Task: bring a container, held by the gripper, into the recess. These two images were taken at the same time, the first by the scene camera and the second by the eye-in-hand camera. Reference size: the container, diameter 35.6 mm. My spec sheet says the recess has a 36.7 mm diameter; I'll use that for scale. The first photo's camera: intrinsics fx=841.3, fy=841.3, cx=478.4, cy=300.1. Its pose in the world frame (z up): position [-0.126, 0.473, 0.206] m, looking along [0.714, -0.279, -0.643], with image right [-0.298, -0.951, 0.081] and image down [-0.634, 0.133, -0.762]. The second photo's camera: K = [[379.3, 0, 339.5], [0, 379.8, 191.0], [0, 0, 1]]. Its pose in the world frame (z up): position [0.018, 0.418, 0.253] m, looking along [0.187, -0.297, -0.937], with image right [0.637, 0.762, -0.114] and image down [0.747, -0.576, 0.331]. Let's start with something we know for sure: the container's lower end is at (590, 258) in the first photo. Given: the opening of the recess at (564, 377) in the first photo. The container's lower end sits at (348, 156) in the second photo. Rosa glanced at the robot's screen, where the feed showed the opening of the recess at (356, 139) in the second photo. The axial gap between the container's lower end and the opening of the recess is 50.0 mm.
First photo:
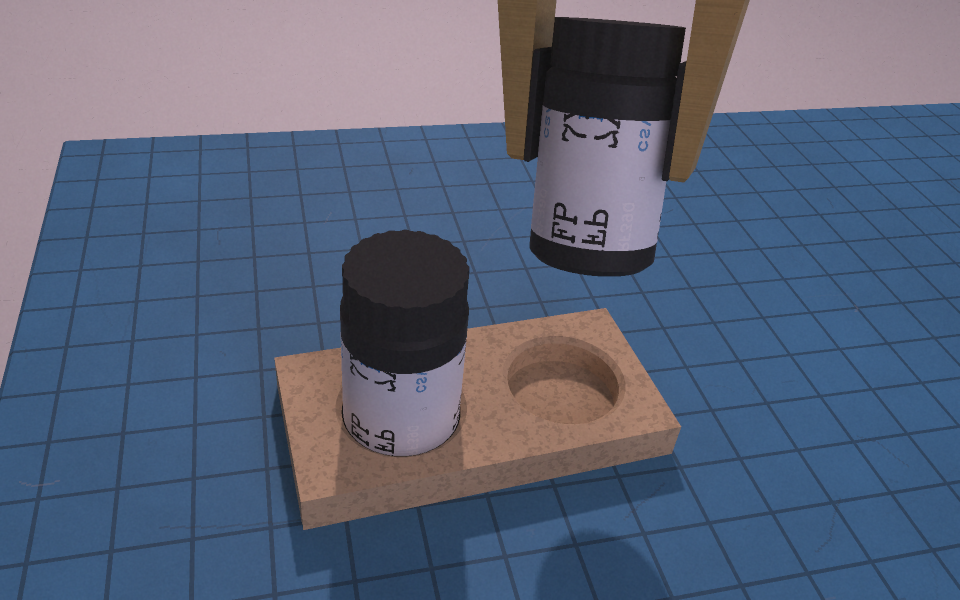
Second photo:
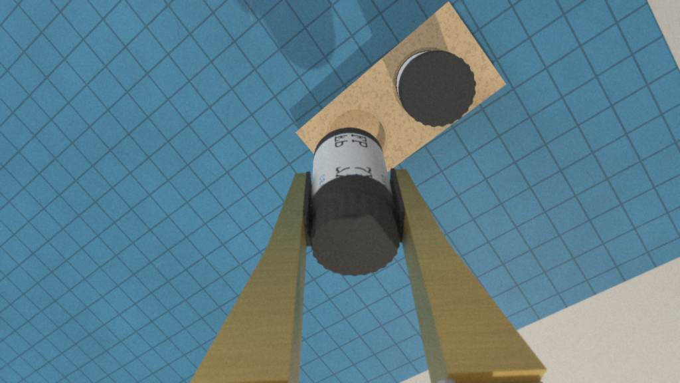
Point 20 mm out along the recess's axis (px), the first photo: (573, 332)
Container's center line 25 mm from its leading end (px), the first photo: (601, 172)
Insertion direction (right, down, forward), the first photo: [-0.08, 0.76, 0.64]
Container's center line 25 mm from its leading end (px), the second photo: (350, 185)
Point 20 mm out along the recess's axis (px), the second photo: (354, 145)
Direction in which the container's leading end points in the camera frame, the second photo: [-0.03, -0.61, 0.79]
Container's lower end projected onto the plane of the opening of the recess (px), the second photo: (355, 137)
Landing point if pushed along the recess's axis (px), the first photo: (564, 380)
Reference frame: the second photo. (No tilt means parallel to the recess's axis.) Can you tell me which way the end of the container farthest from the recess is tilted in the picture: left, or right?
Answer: Right
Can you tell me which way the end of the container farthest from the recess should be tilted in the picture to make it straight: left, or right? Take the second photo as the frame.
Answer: Left
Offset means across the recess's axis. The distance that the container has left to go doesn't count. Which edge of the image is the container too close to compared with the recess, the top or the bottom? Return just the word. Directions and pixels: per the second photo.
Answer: top
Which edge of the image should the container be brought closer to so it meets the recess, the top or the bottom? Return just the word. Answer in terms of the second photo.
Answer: bottom
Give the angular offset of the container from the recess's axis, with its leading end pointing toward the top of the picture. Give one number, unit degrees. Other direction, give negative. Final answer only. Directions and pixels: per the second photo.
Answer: 18.0
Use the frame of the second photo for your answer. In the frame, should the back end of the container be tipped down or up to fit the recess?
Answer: up
